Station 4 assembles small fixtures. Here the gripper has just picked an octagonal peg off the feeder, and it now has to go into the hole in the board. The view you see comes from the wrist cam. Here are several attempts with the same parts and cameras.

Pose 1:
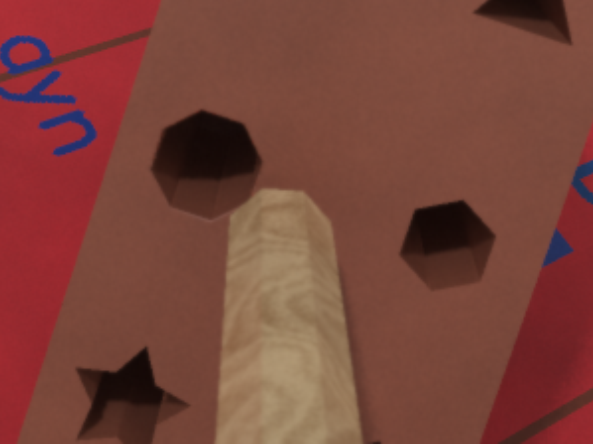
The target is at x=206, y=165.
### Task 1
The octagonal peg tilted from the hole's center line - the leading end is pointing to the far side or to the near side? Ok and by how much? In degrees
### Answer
0.4° to the near side

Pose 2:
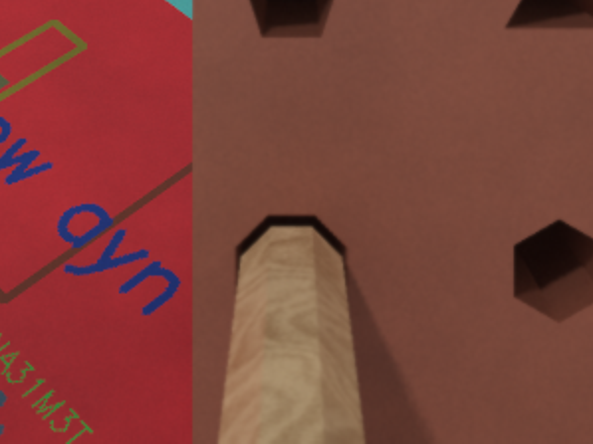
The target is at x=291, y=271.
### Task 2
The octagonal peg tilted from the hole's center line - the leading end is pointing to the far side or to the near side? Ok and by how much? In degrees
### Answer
0.0°

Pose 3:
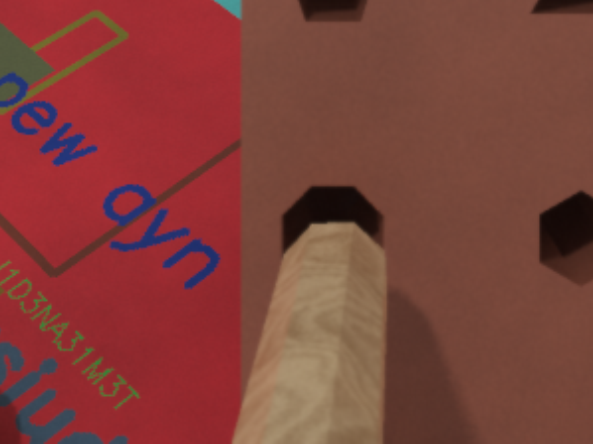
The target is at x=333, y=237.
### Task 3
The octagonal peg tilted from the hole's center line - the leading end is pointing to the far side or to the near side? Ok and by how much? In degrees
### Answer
0.2° to the near side

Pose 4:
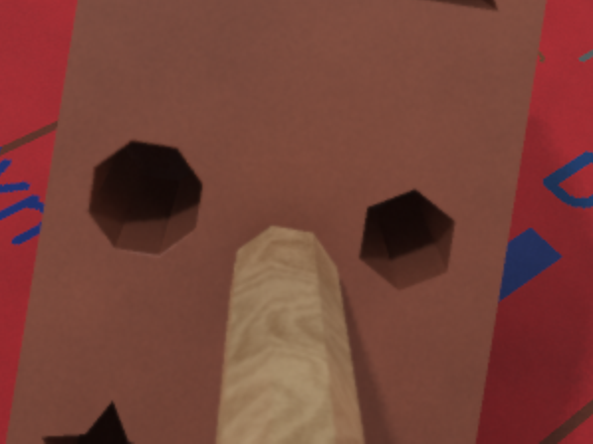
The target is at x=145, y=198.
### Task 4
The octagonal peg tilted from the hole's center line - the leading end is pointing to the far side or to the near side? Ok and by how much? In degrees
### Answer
0.0°

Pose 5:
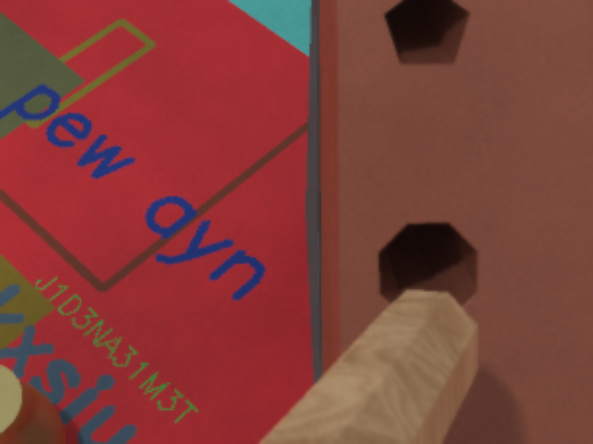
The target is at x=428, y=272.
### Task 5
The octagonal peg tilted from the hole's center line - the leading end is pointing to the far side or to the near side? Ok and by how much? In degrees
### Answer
14.4° to the far side

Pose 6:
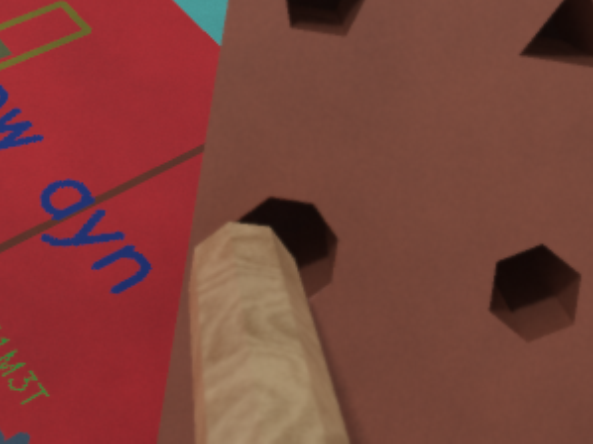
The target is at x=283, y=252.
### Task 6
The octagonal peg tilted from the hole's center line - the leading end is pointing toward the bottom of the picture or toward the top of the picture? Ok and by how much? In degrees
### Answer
2.3° up

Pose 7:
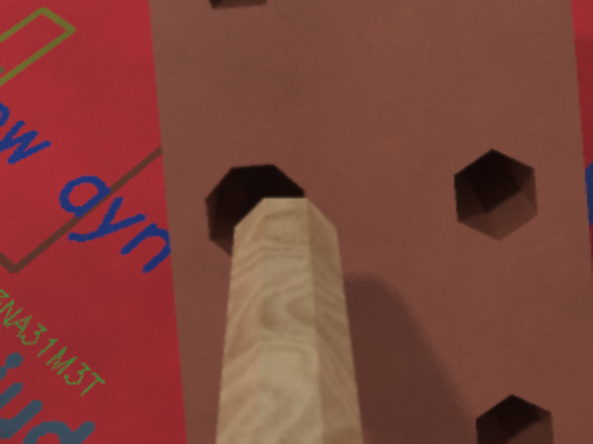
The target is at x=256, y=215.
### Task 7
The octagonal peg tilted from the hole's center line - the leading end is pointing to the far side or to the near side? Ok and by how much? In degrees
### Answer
2.4° to the near side

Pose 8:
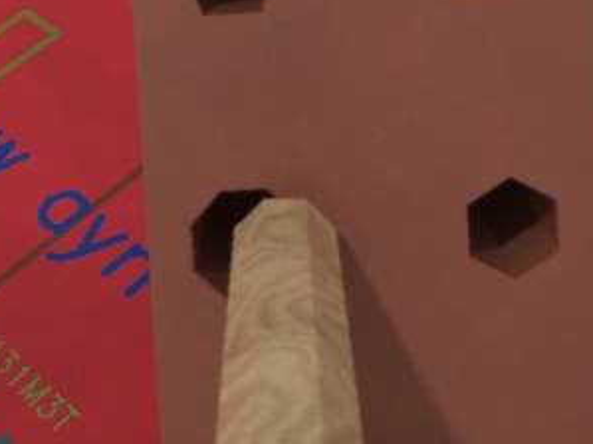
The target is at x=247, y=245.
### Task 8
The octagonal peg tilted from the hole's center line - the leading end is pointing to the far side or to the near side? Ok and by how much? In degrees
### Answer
2.5° to the near side
